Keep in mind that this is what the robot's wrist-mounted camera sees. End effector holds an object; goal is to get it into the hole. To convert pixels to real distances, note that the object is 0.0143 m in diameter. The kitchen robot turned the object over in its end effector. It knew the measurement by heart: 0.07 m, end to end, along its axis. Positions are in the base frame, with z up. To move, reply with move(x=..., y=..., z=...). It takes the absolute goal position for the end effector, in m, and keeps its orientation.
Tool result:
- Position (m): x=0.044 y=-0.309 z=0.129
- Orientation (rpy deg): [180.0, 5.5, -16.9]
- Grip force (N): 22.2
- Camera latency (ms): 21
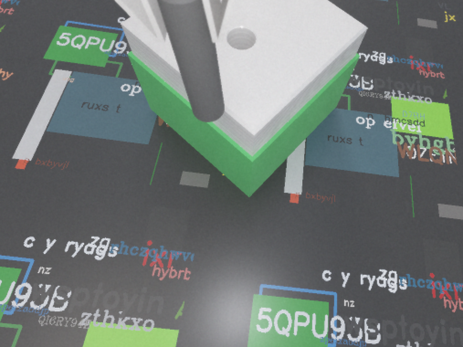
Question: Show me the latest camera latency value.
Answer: 21 ms
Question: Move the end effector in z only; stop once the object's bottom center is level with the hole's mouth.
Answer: move(x=0.044, y=-0.309, z=0.129)
